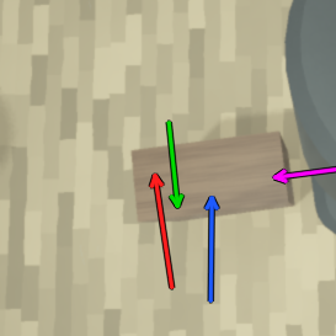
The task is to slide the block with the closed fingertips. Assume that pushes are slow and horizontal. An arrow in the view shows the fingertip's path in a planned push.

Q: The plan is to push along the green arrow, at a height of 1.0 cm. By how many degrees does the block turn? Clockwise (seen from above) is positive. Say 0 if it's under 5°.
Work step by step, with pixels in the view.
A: The push goes from (168, 122) to (177, 206).
In the view, it goes mostly down.
The center of mass is at (223, 181). Projected to the push's height, it's at (231, 184).
The push's line passes left of the center of mass.
Pushing down, left of the center of mass, turns it counterclockwise.
Answer: -55
